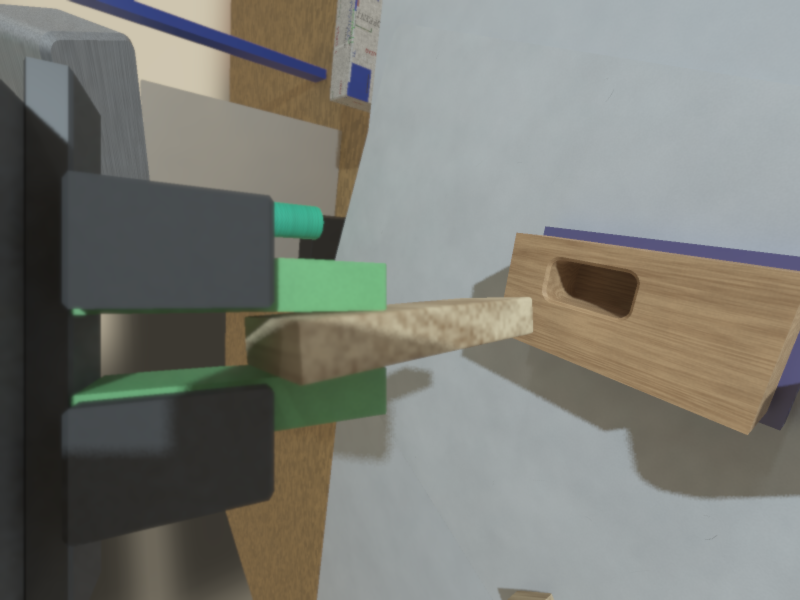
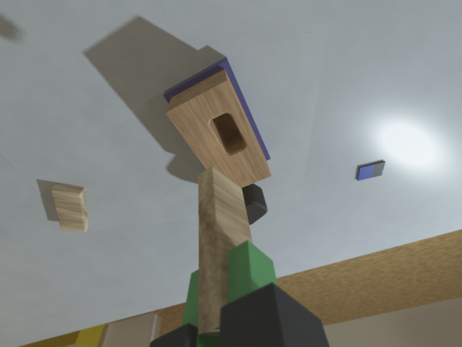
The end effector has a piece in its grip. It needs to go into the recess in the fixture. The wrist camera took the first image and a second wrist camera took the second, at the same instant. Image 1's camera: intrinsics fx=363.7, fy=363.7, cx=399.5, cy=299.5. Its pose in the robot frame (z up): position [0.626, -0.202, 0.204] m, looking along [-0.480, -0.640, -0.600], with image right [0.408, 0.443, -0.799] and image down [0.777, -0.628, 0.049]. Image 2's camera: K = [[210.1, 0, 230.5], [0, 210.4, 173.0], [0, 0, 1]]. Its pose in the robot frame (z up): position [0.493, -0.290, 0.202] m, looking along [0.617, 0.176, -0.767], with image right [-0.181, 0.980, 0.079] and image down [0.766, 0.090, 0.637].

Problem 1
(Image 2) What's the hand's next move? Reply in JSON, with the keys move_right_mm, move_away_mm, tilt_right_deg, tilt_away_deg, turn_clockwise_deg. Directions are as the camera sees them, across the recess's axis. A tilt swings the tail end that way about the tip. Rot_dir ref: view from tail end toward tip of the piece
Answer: {"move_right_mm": 8.7, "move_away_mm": -1.2, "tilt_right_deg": -2, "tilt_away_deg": -3, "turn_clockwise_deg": 15}
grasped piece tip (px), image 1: [492, 314]
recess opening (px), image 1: [585, 287]
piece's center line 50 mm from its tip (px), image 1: [379, 330]
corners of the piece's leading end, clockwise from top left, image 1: [459, 298], [532, 297], [533, 333], [460, 328]
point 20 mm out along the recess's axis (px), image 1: [561, 288]
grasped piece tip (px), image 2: [221, 182]
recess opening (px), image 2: [228, 135]
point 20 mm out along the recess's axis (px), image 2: [230, 148]
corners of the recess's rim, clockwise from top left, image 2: [207, 122], [228, 111], [246, 147], [227, 155]
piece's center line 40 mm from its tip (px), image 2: [227, 238]
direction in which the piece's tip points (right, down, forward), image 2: [-0.11, -0.68, 0.73]
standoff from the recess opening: 57.8 mm
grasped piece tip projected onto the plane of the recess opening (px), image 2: [218, 137]
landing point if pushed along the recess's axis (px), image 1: [576, 305]

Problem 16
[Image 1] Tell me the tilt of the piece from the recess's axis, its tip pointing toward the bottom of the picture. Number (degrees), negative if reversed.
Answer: -0.8
